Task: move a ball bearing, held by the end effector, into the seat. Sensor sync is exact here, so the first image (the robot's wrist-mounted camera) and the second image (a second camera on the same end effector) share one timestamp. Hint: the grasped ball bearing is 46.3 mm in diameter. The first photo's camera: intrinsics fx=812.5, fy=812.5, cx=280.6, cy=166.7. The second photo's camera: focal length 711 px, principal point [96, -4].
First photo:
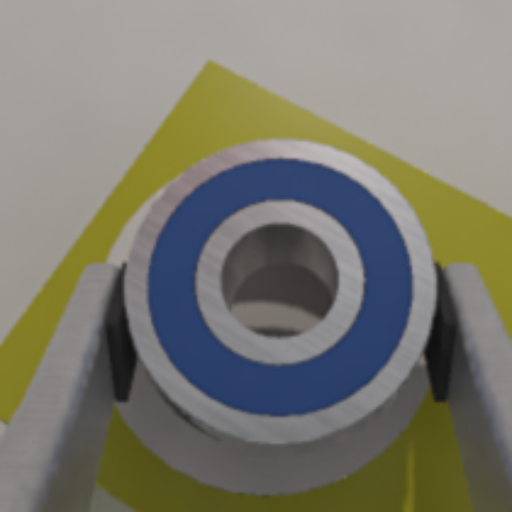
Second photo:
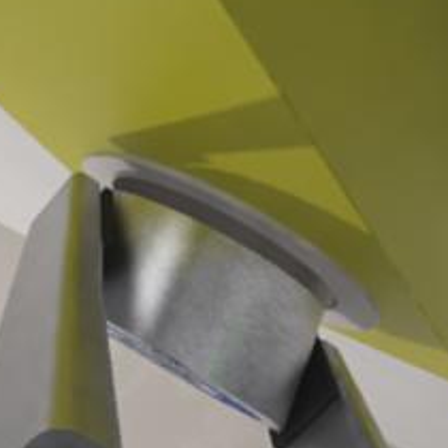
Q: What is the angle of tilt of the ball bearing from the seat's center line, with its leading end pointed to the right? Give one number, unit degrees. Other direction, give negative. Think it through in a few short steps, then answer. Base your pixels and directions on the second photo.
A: Leading end at [203, 254]
20 mm back along its center line: [156, 358]
If it were straight, that would be at [154, 357]
The difference has a component of 2.7 px to the right
At about 5.91 px/mm, that's 2.7 / 5.91 = 0.5 mm
Its back end leans asin(0.5 / 20) = 1° that way, so its leading end points to the left
Answer: -1

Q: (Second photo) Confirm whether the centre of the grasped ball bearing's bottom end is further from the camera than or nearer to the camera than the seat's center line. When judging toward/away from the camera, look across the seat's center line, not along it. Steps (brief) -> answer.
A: The second photo: leading end at [203, 254], seat at [217, 244]
The first photo: leading end at [282, 311], seat at [268, 308]
Let g be the gap along the axis, d the offset away from the second photo's camera, and s the offset to the right in the second photo
s ≈ -1.6 mm
In the second photo it looks 2.9 mm out along the axis: 0.98 g + 0.21 d = 2.9
In the first photo it looks -0.8 mm out along the axis: 0.24 g + 0.89 d - 0.38 s = -0.8
Solving: g = 3.5 mm, d = -2.5 mm
Answer: Nearer

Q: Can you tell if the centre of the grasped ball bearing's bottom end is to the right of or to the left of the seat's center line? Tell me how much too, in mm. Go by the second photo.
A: 1.6 mm left
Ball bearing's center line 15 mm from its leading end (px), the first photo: [280, 288]
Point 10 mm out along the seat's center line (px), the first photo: [267, 293]
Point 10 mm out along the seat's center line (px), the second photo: [194, 292]
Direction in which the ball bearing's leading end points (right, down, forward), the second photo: [0.48, -0.78, 0.40]
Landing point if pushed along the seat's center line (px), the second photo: [211, 237]
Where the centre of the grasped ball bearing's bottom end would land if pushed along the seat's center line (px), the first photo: [282, 316]
